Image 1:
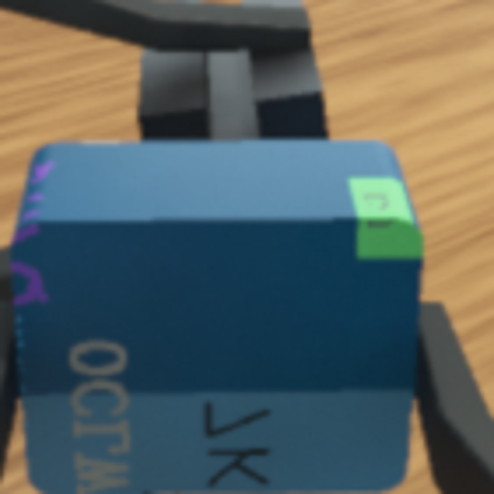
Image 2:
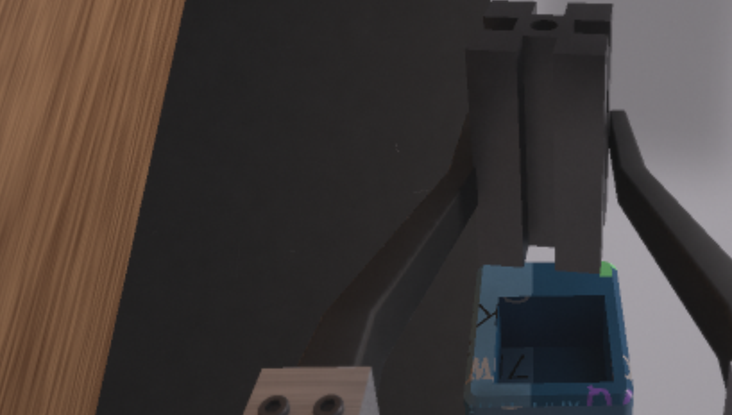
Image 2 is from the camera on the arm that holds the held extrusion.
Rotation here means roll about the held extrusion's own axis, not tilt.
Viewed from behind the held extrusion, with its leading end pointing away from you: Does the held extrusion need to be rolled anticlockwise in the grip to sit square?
Yes
